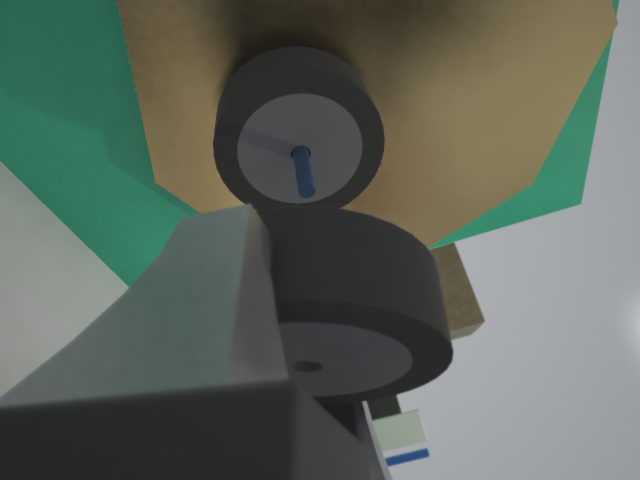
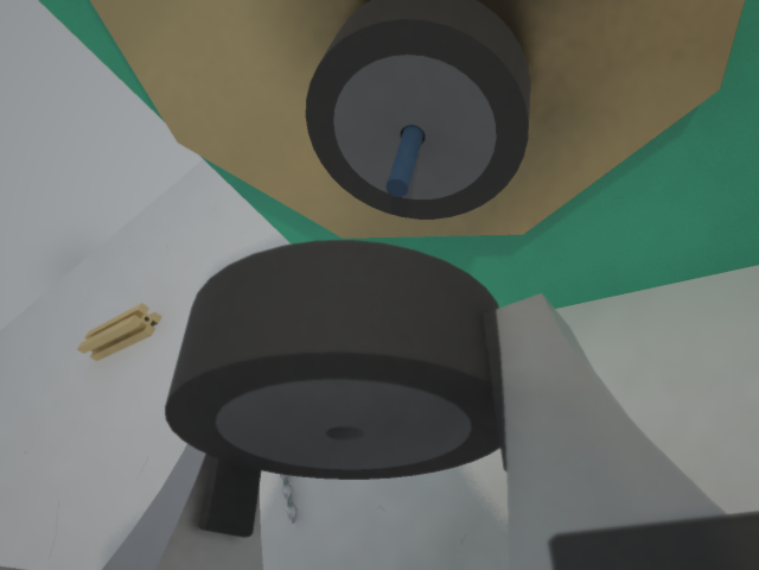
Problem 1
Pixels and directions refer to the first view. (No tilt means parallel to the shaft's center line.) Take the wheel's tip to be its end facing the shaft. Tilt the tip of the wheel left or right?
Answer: Left
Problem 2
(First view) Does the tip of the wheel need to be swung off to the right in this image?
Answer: No.
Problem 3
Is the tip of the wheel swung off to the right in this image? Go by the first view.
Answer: Yes.
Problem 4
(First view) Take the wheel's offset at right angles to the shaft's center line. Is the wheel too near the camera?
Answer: Yes
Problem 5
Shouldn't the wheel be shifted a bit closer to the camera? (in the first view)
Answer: No
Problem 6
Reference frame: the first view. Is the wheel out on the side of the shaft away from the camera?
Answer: No
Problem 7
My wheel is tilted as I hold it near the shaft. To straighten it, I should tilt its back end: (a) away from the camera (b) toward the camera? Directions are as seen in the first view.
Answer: b
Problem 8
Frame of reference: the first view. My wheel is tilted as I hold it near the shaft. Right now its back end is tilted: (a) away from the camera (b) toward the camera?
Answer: a
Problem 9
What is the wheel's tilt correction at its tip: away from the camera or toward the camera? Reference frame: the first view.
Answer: The tip needs 10° away from the camera.
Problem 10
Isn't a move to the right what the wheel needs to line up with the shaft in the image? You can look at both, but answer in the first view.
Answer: Yes
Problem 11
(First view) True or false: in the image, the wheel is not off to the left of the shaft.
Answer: False
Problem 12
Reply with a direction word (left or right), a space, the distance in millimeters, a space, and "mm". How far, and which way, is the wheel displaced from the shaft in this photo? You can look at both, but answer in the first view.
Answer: left 2.8 mm
